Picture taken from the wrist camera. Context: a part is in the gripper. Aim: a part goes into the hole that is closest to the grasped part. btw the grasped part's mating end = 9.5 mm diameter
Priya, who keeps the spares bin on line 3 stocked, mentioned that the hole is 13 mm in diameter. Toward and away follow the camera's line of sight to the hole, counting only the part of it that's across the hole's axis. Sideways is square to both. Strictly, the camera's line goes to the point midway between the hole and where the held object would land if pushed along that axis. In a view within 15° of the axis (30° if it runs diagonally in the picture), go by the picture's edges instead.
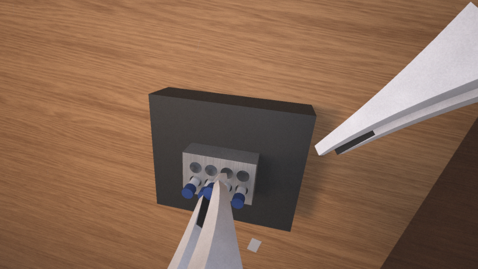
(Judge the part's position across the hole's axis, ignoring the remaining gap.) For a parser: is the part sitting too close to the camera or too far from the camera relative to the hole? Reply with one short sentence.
It is too close to the camera.
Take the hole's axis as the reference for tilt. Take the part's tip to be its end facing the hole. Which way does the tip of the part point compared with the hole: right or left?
Right
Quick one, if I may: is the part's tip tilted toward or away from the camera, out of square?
Away
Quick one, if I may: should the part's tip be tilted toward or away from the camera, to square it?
Toward
